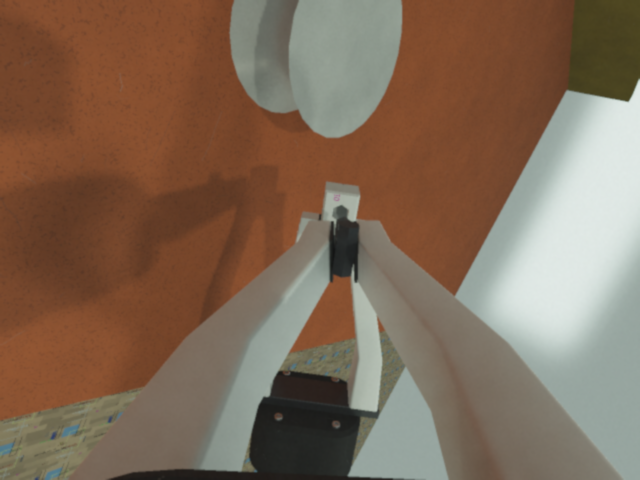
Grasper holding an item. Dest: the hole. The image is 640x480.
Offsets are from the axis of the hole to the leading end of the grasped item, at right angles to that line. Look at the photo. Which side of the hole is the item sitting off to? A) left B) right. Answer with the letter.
B
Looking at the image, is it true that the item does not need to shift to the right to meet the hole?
Yes
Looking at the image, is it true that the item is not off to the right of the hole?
No
